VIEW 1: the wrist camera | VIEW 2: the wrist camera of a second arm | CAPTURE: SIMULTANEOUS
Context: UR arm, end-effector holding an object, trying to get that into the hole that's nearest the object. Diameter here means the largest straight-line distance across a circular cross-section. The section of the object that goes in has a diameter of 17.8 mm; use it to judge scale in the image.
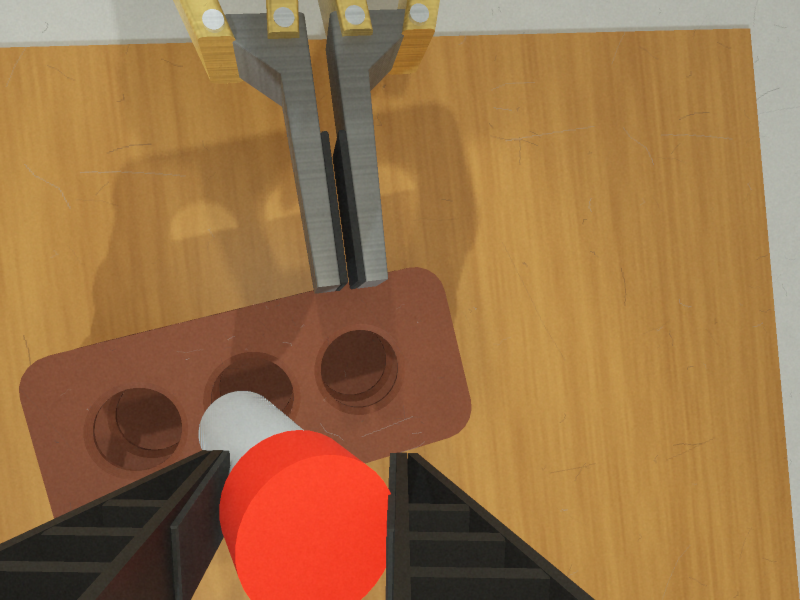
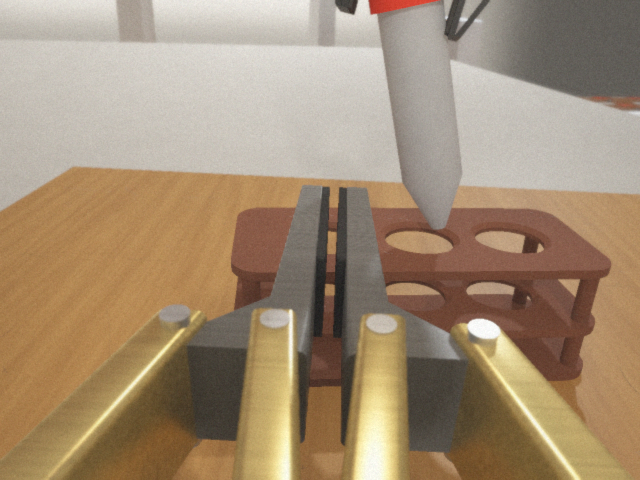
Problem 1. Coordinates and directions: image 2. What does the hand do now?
Tilt the object's tail end 14 degrees to the right, pivoting on its tip. Move the object 5 mm to the left and 4 mm toward the viewer. Then guide it straight in.

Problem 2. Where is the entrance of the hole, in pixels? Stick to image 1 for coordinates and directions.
[252, 399]

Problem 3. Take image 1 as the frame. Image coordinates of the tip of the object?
[229, 415]

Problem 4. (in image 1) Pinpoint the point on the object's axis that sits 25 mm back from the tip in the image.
[247, 439]

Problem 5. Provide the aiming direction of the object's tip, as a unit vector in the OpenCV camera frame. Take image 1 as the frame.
[-0.42, -0.02, 0.91]

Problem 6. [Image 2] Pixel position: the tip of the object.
[438, 226]

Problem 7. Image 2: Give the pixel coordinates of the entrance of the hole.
[419, 236]

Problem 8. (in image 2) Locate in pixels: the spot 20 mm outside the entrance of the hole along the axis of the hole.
[427, 173]

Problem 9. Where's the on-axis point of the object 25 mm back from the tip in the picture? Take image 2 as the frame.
[428, 148]

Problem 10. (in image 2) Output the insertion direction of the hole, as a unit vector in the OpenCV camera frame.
[-0.03, 0.91, 0.41]

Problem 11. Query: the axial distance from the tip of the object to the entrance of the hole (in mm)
2

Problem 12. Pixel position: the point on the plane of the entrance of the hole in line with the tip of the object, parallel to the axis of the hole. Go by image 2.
[437, 233]

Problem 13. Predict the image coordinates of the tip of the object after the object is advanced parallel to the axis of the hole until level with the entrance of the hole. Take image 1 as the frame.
[230, 414]
